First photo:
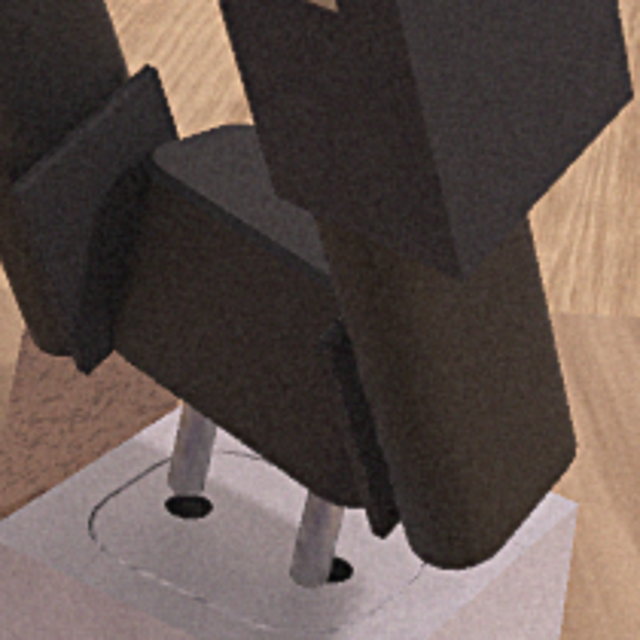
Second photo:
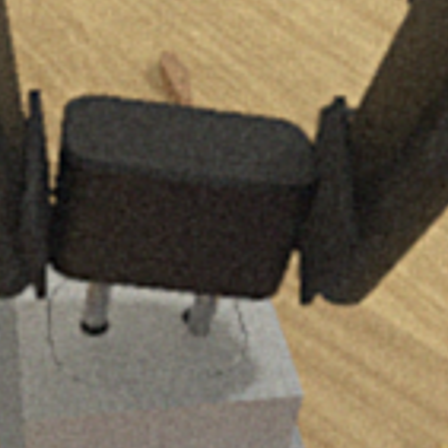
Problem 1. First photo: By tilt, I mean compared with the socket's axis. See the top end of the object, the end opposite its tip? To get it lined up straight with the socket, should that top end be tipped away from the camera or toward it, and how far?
Away from the camera, 4 degrees.

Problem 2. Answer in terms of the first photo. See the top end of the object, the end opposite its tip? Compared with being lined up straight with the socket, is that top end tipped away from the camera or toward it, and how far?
Toward the camera, 4 degrees.

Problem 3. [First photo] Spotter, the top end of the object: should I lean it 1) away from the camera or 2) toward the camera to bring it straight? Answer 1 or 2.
1

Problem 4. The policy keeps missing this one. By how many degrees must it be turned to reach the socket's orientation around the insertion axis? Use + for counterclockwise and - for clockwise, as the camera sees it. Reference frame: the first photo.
8°

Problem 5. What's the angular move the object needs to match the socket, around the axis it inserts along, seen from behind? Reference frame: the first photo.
8 degrees counterclockwise

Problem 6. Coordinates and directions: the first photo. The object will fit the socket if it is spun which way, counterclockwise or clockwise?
counterclockwise

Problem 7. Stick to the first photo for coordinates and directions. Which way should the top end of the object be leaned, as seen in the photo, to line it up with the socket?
Left

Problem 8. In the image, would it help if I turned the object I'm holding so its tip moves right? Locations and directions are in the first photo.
Yes

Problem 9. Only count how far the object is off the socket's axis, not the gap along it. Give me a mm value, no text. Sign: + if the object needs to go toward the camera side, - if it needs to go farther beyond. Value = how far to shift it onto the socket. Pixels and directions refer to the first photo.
-1.7

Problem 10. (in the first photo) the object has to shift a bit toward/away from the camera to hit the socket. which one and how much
away, 1.7 mm

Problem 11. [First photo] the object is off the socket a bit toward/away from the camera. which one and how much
toward, 1.7 mm

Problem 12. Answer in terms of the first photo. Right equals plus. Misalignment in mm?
-1.4 mm

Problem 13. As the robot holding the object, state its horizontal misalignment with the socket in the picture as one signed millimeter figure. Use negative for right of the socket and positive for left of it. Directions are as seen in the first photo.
+1.4 mm
